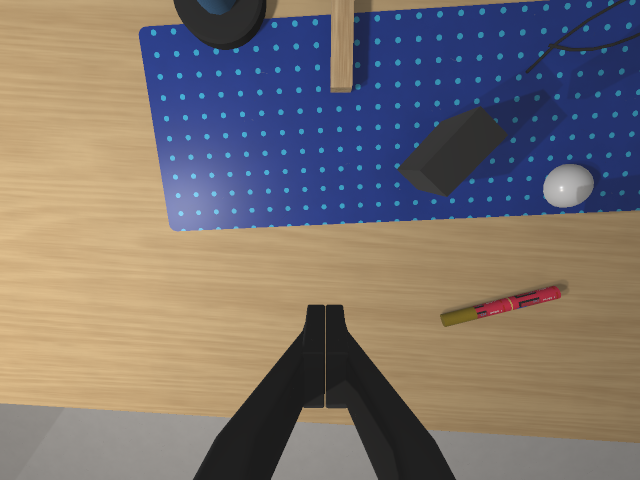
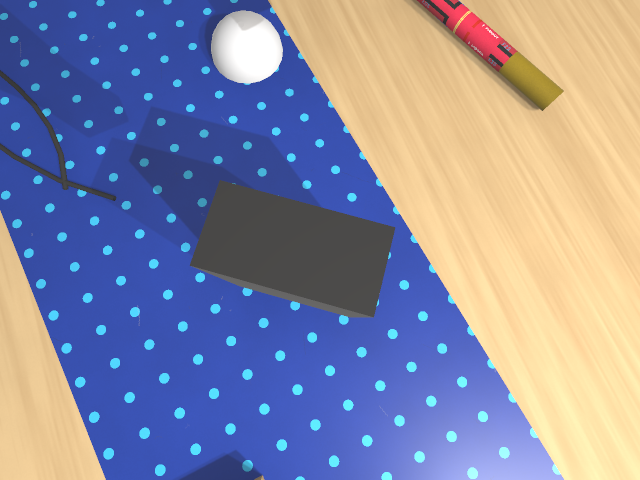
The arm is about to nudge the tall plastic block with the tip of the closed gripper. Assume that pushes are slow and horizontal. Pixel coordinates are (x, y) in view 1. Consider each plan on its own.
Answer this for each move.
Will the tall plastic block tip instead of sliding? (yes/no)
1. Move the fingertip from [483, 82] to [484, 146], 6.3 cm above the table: no
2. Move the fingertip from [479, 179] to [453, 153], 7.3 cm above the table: yes
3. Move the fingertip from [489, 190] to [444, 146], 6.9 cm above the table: yes
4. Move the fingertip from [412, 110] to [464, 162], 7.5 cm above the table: yes
